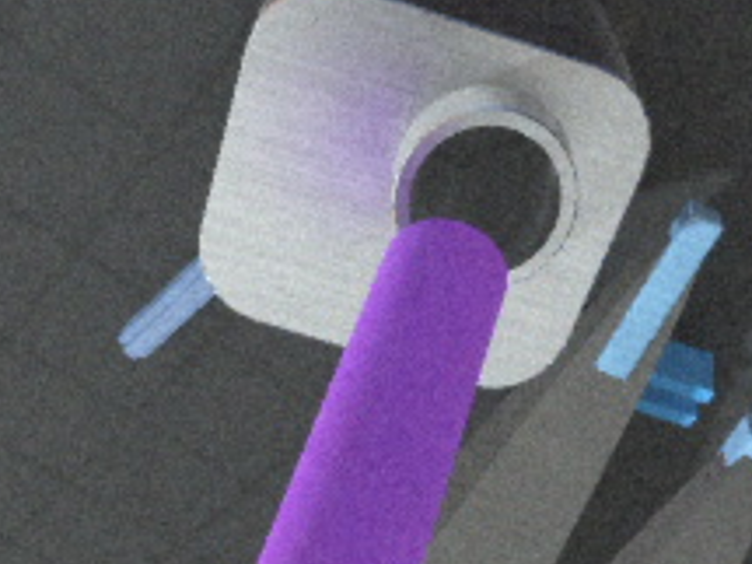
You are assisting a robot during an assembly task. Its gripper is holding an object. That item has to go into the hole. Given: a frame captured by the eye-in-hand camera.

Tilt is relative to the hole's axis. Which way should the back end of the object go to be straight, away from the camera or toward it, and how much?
Toward the camera, 12 degrees.
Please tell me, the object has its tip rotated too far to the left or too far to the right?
Too far to the right.
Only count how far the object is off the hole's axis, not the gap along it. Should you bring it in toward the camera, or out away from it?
In toward the camera
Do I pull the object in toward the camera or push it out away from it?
Pull it in toward the camera, 4.4 mm.
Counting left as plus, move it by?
-5.8 mm
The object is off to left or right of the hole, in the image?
Left
